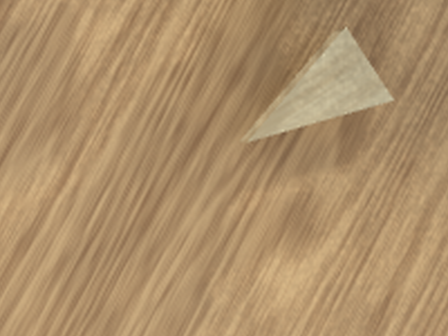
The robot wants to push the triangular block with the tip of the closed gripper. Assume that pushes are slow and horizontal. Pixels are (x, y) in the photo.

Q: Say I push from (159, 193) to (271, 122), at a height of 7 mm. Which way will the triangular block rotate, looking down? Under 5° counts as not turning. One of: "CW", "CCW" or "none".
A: none
